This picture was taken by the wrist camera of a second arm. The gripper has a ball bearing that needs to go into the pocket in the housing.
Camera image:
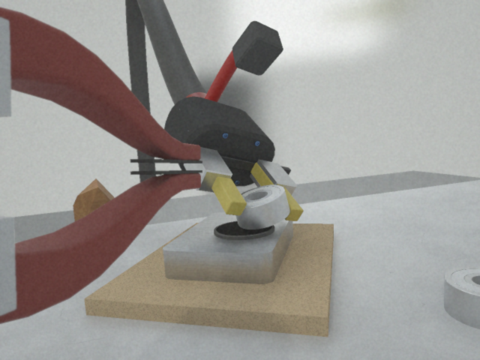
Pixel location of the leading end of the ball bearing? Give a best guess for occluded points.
(263, 216)
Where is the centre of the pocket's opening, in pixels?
(244, 227)
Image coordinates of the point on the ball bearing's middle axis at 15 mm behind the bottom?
(258, 199)
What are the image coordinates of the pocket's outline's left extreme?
(216, 229)
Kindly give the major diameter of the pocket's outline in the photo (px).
56 px
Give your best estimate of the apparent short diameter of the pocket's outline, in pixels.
15 px
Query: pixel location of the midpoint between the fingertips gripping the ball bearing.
(267, 212)
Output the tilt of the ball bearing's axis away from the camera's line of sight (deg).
67.0°
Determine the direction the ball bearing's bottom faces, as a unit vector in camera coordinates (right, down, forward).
[0.28, 0.92, 0.28]
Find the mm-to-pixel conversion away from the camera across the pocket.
0.3
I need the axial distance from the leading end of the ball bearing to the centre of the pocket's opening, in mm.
5.8 mm
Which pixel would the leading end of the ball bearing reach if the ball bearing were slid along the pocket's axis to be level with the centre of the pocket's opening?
(264, 223)
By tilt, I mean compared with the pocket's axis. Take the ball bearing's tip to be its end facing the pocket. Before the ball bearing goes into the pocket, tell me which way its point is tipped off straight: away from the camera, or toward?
Away
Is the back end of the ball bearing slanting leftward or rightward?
It slants leftward.
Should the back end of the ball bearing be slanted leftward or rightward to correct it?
It should be slanted rightward.
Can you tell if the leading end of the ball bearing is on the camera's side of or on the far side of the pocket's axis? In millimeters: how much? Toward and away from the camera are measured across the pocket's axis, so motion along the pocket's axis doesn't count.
Unclear from this view: probably between 1.0 mm to the camera's side and 11.0 mm to the far side. I'd look again from closer, or from another side.
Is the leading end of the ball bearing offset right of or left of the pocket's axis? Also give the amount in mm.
right, 15.8 mm
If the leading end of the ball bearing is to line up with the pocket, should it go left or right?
left
